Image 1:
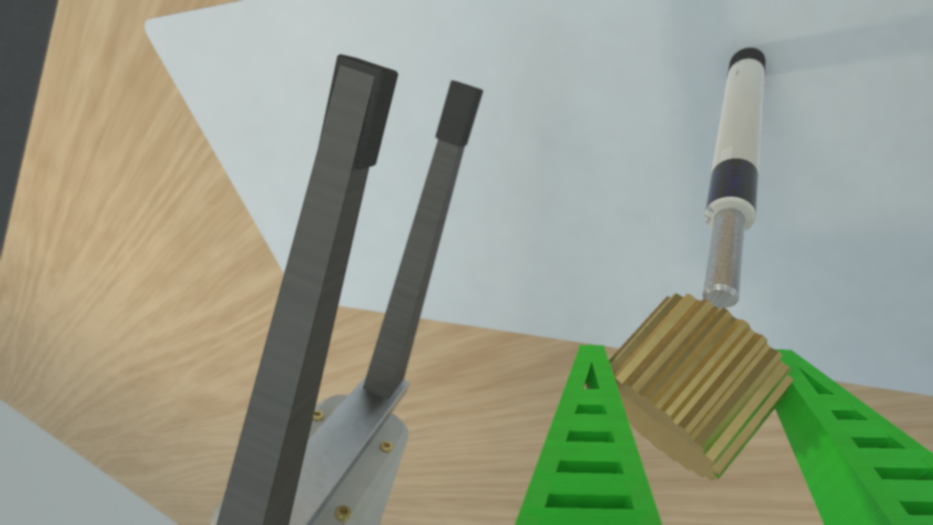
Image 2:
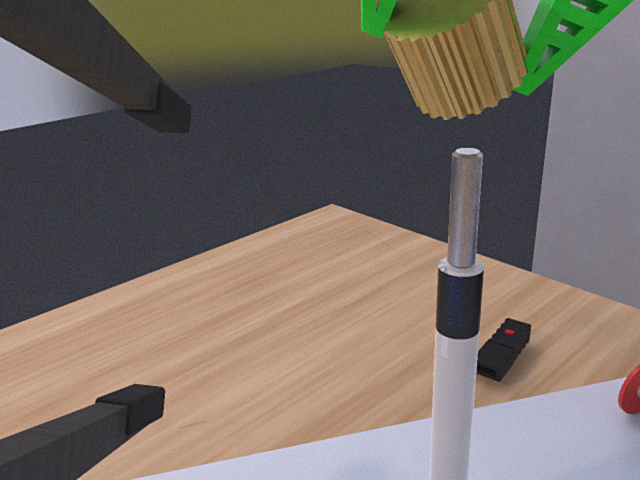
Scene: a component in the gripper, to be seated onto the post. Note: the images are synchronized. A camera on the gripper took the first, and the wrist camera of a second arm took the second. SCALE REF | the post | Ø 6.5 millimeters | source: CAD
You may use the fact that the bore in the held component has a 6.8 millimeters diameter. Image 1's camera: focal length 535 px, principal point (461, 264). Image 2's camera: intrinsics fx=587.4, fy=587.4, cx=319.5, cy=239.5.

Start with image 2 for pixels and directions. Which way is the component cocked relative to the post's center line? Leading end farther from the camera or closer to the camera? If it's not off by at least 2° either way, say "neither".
farther
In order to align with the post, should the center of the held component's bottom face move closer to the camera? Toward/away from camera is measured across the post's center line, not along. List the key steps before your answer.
Image 2: leading end at (469, 80), post at (467, 151)
Image 1: leading end at (722, 343), post at (720, 299)
Let g be the gap along the axis, d the offset away from image 2's camera, and s the offset to the right in image 2
s ≈ -0.4 mm
In image 2 it looks 14.8 mm out along the axis: 0.96 g + 0.28 d = 14.8
In image 1 it looks 7.6 mm out along the axis: 0.69 g - 0.66 d + 0.31 s = 7.6
Solving: g = 14.4 mm, d = 3.4 mm
=> yes
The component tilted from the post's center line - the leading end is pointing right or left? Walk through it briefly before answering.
Leading end at (469, 80)
10 mm back along its center line: (455, 41)
If it were straight, that would be at (472, 30)
The difference has a component of 16.3 px left
At about 5.07 px/mm, that's 16.3 / 5.07 = 3.2 mm
Its rear end leans asin(3.2 / 10) = 19° that way, so its leading end points right
=> right
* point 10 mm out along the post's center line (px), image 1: (716, 336)
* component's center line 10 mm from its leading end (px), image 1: (686, 384)
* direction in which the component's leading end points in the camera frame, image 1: [0.71, -0.68, 0.20]
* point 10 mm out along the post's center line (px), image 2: (470, 104)
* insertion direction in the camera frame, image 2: [0.05, 0.91, 0.42]
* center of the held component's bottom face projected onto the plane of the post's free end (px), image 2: (466, 146)
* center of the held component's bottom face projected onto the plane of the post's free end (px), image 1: (727, 287)
